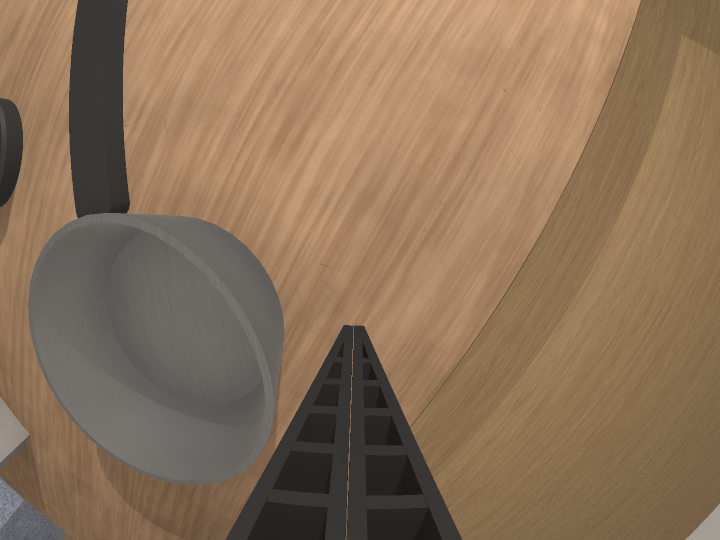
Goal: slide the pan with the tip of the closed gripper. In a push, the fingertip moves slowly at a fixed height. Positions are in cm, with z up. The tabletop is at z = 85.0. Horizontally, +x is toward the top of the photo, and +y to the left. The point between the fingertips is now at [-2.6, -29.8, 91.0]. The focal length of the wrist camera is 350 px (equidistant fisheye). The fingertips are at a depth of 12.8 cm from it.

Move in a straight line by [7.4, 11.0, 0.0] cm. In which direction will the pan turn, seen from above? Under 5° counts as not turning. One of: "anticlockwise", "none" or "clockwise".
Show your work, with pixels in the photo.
The push goes from [353, 340] to [89, 158].
In the photo, it goes mostly left.
The center of mass is at [162, 325]. Projected to the push's height, it's at [127, 354].
The push's line passes above the center of mass.
Pushing left, above the center of mass, turns it counterclockwise.
Answer: anticlockwise

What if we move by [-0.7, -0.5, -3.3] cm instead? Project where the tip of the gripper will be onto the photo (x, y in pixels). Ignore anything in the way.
[364, 323]

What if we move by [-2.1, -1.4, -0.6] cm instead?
[387, 380]

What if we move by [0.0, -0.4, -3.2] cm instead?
[362, 310]

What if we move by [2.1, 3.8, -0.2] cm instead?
[249, 284]
